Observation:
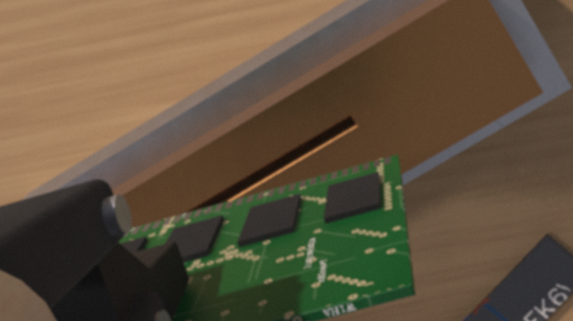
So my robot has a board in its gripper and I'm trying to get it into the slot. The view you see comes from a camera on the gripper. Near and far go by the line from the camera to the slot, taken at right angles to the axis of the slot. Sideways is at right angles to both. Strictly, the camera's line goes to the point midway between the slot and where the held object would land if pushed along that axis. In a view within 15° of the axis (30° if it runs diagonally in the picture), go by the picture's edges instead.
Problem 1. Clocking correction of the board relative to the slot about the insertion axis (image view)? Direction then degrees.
CCW 15 deg

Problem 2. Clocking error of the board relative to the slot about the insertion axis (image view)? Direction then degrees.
CW 15 deg

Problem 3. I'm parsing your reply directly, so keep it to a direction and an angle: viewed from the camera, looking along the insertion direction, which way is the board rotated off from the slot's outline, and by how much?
clockwise 15°

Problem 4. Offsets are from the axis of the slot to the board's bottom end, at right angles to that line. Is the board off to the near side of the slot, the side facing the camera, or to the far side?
near

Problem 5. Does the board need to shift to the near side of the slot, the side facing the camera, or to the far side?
far
